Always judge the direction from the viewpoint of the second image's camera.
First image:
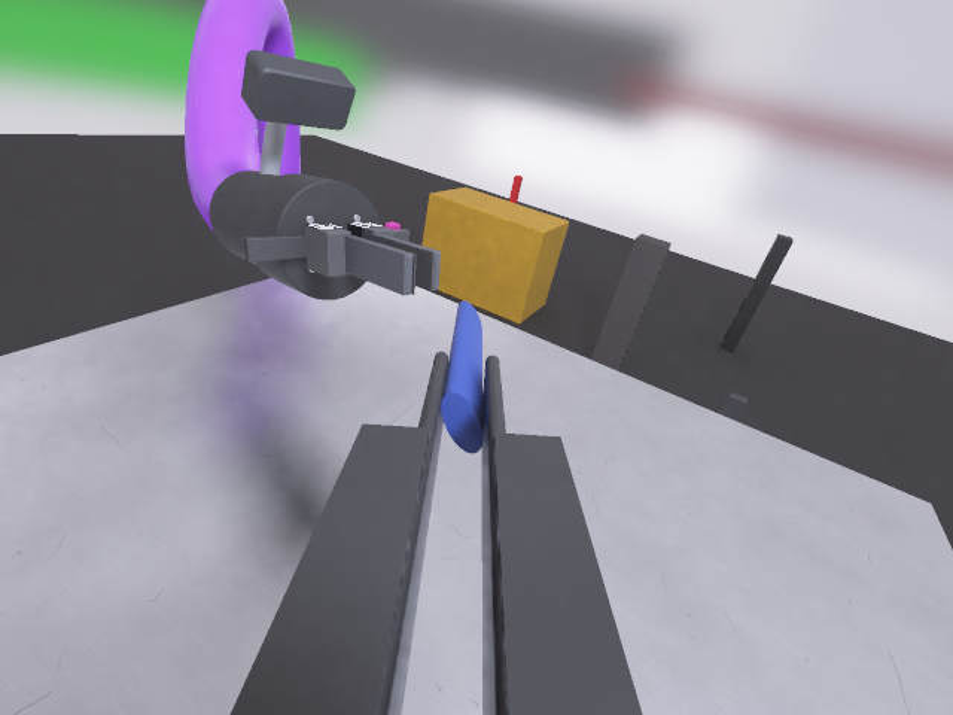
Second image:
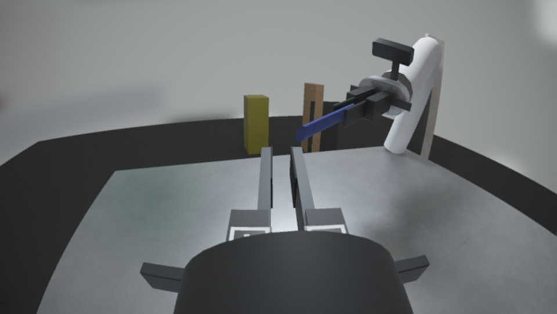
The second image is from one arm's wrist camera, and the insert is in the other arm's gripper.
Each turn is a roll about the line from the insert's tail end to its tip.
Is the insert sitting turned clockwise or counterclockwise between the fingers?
clockwise
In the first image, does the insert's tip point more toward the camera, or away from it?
away
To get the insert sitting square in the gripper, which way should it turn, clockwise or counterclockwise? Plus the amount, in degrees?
25° counterclockwise
